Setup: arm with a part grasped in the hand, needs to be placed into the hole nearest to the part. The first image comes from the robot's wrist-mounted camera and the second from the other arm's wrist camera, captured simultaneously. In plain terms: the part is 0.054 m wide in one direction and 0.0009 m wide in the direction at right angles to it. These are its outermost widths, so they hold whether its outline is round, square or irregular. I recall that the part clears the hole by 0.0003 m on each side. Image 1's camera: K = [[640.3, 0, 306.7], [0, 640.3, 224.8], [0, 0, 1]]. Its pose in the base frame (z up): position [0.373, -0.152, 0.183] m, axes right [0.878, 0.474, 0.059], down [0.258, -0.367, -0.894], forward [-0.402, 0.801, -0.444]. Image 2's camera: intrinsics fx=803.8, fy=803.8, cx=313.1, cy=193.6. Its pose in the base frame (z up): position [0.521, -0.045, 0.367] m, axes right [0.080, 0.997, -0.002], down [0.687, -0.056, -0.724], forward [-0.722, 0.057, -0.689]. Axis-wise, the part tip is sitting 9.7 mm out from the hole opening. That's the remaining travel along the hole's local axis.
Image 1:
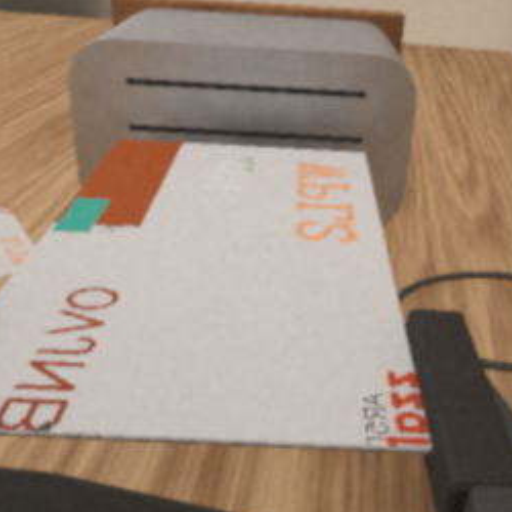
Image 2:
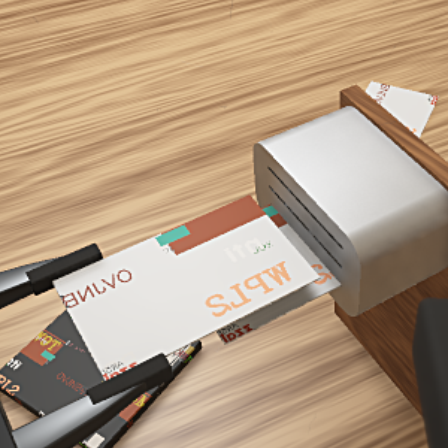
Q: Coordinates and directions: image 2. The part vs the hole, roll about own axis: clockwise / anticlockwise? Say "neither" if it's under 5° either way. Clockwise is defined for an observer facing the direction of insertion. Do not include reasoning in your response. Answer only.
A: neither
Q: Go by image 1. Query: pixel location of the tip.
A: (242, 147)
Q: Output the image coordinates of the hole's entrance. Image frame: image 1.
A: (246, 133)
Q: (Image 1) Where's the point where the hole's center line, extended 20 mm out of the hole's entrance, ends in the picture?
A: (237, 164)
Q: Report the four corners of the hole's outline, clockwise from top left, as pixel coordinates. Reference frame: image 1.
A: (132, 124), (358, 137), (358, 143), (132, 130)
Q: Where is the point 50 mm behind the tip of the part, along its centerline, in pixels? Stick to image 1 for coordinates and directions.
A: (212, 261)
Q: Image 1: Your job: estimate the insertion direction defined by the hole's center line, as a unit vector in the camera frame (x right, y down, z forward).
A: [0.00, -0.44, 0.90]
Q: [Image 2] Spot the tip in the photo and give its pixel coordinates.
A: (283, 234)
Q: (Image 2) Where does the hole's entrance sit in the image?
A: (303, 224)
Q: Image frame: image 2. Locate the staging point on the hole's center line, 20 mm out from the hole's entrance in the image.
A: (260, 244)
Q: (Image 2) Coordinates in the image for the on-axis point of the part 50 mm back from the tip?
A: (169, 288)
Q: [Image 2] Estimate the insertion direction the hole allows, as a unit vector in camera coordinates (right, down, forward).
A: [0.84, -0.38, 0.39]
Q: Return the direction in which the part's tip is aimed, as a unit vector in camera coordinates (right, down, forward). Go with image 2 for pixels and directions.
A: [0.84, -0.38, 0.39]
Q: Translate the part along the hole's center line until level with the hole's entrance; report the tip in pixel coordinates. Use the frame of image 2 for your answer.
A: (303, 225)
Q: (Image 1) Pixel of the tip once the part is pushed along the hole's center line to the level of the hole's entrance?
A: (246, 133)
